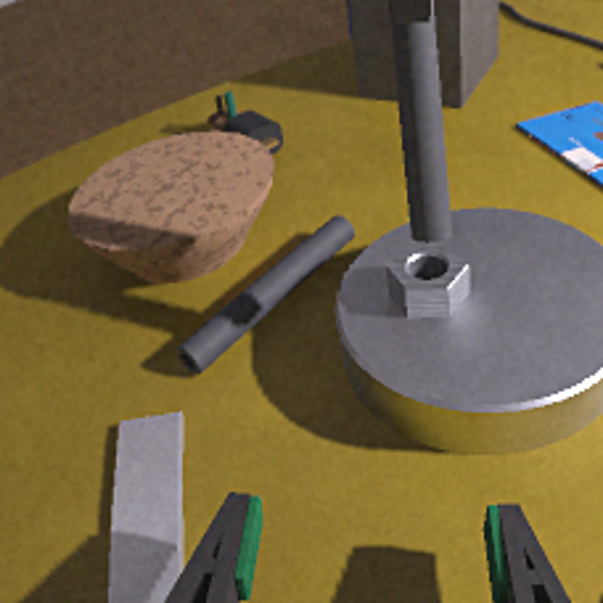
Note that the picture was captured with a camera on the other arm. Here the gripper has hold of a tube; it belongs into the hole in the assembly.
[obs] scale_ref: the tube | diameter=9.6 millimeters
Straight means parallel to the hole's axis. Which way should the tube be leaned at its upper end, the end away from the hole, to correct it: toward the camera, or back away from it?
Toward the camera

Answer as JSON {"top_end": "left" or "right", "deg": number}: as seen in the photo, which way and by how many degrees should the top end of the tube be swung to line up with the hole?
{"top_end": "right", "deg": 2}

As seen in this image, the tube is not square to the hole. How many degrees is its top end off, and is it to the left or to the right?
2 degrees, to the left

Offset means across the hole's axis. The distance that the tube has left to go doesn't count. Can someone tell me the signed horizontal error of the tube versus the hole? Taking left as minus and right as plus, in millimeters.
+1.4 mm

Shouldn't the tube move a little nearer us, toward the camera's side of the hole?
No

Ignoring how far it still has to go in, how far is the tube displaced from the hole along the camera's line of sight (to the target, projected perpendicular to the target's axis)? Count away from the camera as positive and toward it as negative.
-3.9 mm
